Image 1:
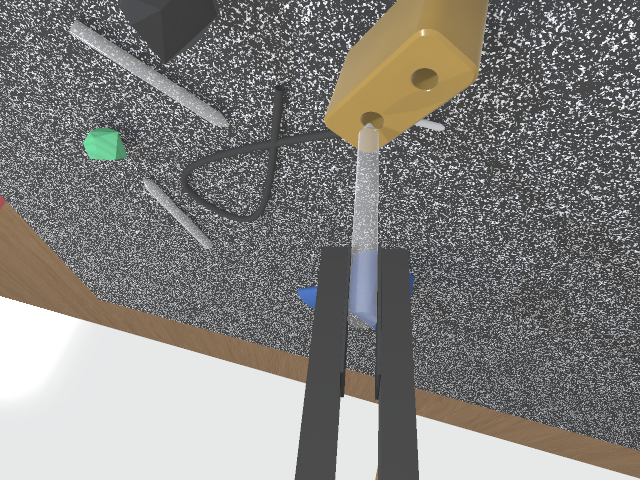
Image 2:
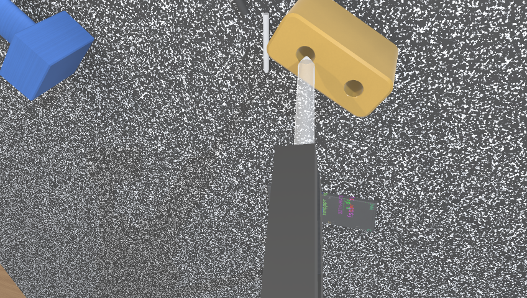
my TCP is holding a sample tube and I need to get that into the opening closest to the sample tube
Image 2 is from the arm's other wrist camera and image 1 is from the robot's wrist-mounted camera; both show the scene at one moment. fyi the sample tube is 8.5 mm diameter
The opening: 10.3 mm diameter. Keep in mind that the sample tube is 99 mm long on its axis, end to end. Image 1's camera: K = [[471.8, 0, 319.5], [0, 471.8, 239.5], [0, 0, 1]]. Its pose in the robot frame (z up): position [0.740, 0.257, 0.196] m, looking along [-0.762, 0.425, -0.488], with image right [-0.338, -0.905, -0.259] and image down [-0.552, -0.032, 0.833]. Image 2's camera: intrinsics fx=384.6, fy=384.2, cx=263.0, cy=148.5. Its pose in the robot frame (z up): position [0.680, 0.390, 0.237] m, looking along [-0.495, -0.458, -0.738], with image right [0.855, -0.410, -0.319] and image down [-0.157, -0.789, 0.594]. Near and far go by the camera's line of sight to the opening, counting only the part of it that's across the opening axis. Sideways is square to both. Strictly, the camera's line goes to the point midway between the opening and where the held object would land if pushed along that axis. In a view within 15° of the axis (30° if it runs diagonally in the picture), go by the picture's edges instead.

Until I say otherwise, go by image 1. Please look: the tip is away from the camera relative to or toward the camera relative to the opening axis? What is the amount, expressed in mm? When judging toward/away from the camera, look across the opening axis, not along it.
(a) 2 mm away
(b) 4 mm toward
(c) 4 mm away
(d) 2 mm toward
d
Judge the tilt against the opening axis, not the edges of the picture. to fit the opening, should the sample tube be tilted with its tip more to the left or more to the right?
right
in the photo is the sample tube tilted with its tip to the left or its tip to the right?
left
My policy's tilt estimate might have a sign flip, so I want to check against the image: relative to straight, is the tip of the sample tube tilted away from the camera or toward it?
The tip is tilted away from the camera.
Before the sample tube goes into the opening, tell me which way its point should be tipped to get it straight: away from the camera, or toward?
Toward
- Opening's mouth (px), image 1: x=372, y=121
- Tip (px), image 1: x=369, y=125
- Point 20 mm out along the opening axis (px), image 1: x=362, y=155
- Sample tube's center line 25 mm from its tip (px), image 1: x=367, y=161
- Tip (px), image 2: x=306, y=57
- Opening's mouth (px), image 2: x=305, y=55
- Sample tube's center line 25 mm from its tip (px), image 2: x=305, y=87
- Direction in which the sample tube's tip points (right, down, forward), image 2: [0.09, -0.73, 0.68]
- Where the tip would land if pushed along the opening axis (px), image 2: x=308, y=54
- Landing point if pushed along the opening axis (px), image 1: x=371, y=117
